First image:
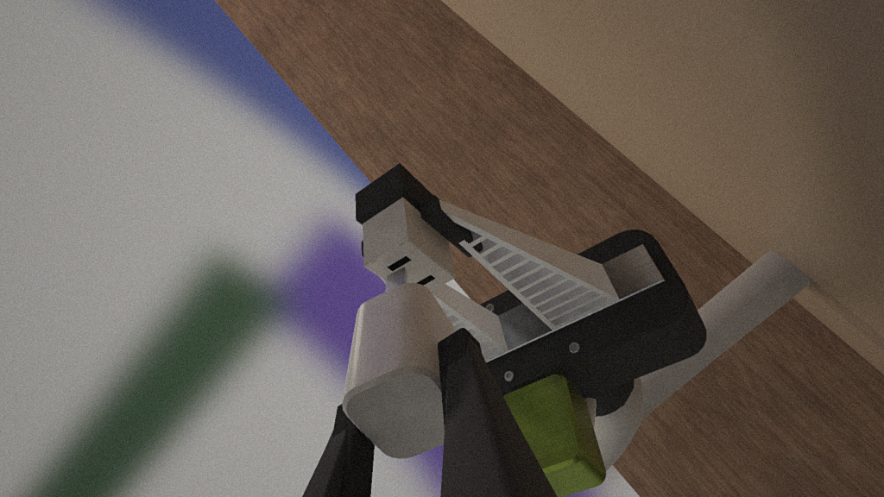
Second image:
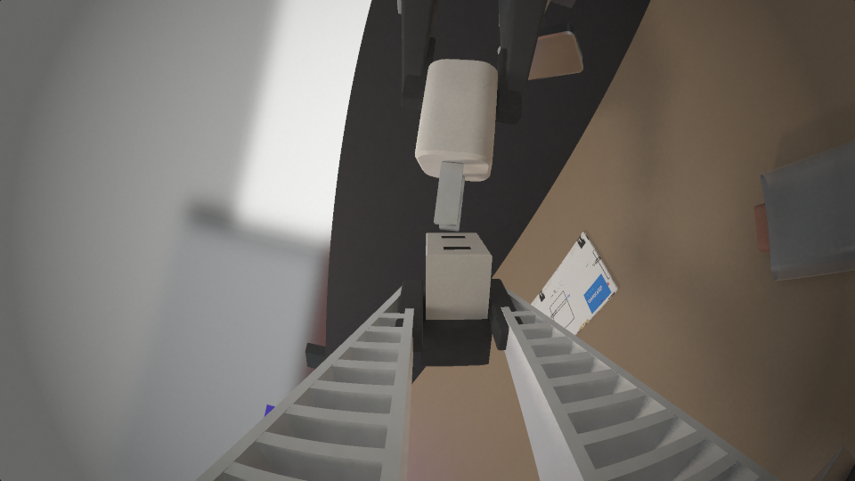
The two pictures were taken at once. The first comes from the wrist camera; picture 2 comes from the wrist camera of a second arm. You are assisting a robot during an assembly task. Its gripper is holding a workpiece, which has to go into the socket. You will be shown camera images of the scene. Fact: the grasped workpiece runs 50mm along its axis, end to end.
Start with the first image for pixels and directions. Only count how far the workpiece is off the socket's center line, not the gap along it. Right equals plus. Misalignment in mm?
-2.0 mm

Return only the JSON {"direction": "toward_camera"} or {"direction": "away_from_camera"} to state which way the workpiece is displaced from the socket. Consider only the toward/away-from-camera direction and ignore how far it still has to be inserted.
{"direction": "away_from_camera"}

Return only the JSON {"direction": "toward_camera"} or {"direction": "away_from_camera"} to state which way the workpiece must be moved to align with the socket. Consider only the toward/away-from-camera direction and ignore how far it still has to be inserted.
{"direction": "toward_camera"}

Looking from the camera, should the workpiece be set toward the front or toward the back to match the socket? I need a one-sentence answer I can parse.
It should be set toward the front.

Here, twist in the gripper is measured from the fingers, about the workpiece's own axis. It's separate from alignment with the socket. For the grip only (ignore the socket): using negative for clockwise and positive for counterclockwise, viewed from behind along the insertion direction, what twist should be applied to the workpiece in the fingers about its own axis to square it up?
9.7°

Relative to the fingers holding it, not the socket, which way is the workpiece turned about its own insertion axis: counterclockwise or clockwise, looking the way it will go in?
Clockwise

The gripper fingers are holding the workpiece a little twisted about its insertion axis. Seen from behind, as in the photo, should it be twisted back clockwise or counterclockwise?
Counterclockwise

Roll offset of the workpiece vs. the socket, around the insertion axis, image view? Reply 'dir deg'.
cw 9.7

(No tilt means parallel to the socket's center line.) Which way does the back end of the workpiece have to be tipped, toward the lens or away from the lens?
Away from the lens

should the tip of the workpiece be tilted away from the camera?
no

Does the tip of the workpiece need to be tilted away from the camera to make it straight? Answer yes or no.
no

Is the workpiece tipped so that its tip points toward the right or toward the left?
Its tip points toward the right.

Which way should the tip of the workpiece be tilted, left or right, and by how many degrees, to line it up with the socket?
Left, 3.7 degrees

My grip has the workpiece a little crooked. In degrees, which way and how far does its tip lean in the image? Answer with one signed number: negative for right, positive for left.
-3.7°
